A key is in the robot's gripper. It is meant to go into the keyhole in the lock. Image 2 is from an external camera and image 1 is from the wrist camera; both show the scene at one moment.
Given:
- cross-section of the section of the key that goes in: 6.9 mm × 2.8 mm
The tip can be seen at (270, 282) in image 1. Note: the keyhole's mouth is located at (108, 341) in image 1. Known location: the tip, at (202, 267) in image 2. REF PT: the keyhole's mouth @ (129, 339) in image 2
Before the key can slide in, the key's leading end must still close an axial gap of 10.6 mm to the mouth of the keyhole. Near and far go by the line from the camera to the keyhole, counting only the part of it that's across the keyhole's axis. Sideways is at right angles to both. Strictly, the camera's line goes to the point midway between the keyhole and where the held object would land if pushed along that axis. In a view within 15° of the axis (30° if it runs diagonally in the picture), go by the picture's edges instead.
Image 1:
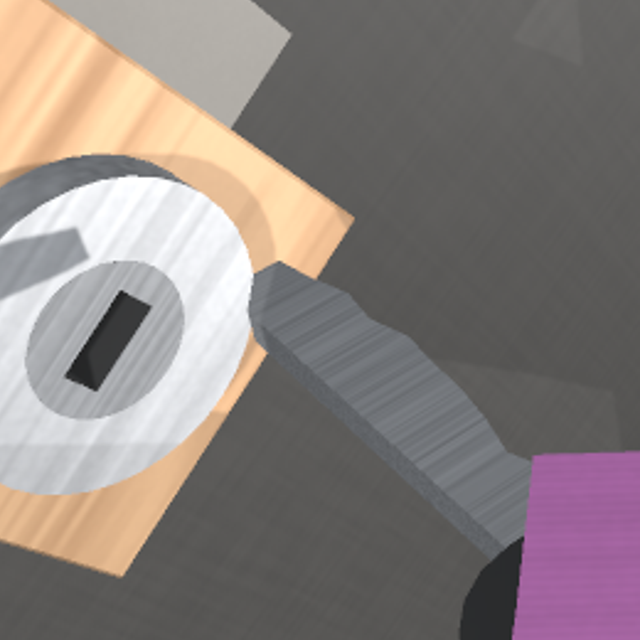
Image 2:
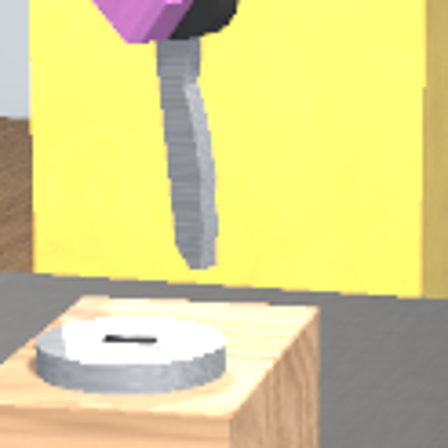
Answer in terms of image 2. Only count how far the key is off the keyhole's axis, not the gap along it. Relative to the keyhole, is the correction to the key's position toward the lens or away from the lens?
Away from the lens

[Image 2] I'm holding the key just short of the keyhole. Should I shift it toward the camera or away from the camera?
I should shift it away from the camera.

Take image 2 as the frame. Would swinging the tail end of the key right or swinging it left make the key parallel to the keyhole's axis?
Right

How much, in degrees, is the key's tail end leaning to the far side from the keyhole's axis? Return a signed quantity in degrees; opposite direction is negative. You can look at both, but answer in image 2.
1

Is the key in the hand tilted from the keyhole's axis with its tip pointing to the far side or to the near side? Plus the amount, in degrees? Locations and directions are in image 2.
1 degree to the near side

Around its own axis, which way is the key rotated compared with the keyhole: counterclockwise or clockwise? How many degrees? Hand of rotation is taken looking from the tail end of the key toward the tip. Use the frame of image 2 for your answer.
34 degrees clockwise

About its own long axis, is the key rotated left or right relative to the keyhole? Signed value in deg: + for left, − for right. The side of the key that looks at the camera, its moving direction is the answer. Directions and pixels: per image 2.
34
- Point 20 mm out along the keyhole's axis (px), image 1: (272, 468)
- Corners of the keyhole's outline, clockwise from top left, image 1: (119, 289), (152, 306), (96, 391), (62, 376)
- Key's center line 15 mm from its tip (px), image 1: (396, 393)
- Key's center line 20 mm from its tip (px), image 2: (187, 120)
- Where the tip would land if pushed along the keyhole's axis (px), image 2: (203, 343)
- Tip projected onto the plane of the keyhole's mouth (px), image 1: (183, 224)
